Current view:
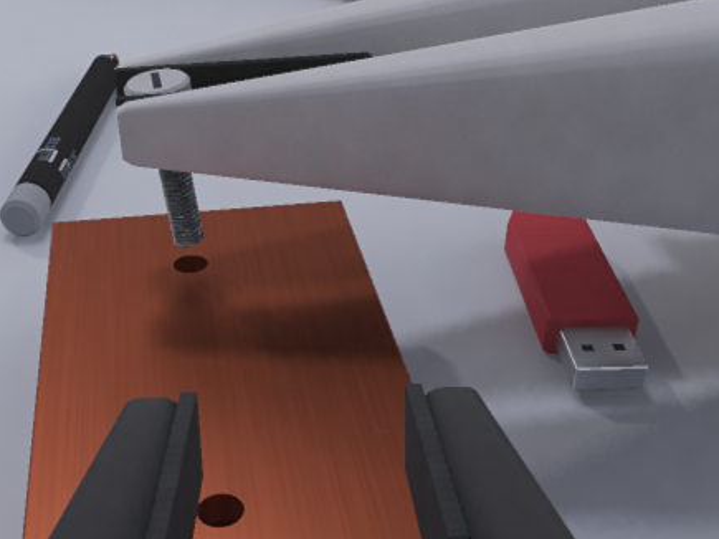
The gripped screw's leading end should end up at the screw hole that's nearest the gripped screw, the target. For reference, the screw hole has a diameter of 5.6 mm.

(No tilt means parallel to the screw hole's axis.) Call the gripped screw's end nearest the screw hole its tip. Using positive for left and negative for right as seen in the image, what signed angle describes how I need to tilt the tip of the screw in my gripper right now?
6°
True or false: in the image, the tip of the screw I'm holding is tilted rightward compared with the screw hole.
True
